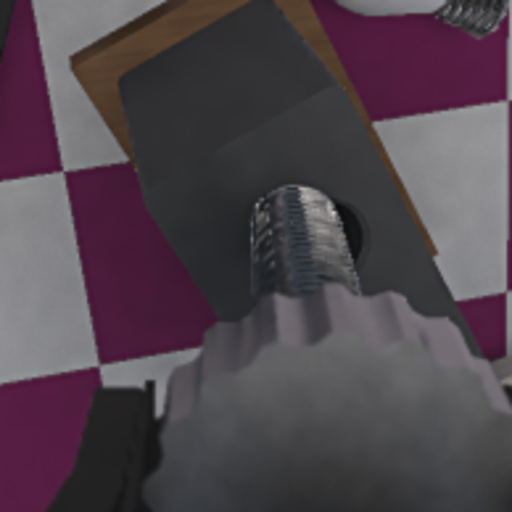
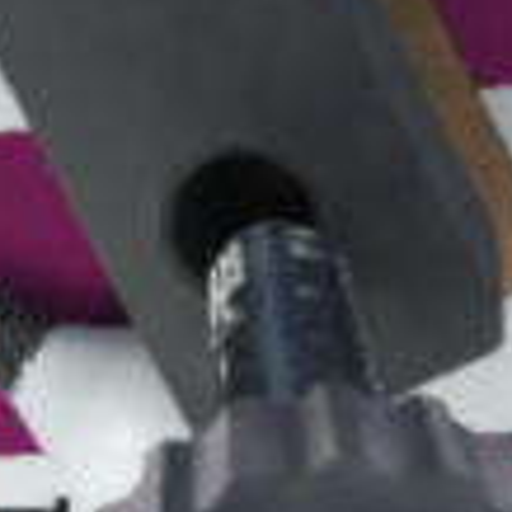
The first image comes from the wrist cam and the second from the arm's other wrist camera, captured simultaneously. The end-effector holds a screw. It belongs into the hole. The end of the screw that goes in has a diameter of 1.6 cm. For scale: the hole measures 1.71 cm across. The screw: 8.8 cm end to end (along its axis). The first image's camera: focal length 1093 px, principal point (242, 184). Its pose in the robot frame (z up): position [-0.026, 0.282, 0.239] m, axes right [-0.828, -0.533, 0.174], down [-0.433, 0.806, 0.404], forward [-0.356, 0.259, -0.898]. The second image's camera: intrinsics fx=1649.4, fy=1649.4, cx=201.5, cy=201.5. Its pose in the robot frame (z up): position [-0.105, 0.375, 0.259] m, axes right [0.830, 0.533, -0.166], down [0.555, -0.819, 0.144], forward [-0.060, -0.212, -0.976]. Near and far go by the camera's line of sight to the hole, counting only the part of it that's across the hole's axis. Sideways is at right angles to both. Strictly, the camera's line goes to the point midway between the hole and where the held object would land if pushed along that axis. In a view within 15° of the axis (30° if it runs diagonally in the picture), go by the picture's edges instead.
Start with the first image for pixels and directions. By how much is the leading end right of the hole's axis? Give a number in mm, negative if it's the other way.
-2.0
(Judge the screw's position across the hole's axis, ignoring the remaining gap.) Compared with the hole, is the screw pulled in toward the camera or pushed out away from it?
Pulled in
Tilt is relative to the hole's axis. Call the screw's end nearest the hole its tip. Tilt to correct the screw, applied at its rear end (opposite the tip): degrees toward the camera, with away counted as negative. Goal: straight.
-11°
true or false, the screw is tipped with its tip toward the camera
false
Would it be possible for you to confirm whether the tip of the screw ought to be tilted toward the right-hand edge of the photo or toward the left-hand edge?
It ought to be tilted toward the left-hand edge.
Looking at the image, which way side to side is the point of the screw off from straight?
Right
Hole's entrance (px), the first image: (318, 246)
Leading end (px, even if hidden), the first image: (295, 226)
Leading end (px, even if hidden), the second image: (280, 282)
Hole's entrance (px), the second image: (240, 226)
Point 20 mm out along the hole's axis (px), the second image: (213, 256)
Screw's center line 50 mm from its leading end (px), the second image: (309, 472)
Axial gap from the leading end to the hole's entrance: 2.8 mm
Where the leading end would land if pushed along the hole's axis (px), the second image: (283, 277)
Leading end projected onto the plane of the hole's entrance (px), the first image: (291, 219)
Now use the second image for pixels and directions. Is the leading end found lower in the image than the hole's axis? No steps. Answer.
Yes
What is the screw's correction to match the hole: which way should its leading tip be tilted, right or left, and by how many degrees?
Right, 10 degrees
